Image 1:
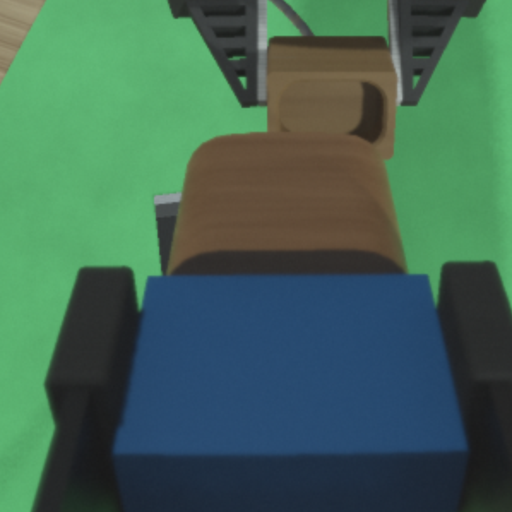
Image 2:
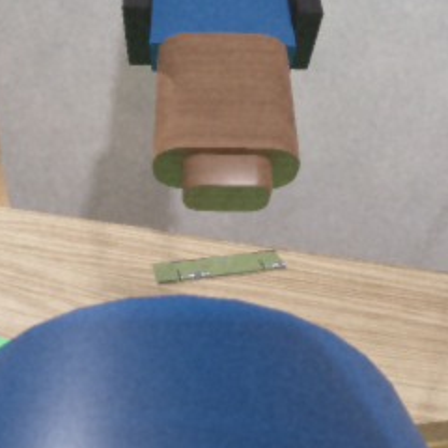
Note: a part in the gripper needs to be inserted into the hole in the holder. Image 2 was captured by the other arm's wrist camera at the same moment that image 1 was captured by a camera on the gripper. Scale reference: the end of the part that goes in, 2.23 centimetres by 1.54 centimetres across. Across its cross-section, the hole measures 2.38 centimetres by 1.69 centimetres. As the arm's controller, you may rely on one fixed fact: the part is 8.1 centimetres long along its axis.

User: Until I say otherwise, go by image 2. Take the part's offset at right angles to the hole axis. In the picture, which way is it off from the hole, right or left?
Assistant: right
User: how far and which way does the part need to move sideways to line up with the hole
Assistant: 11 mm left
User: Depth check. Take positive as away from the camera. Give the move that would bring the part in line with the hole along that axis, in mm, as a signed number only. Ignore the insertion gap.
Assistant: +3
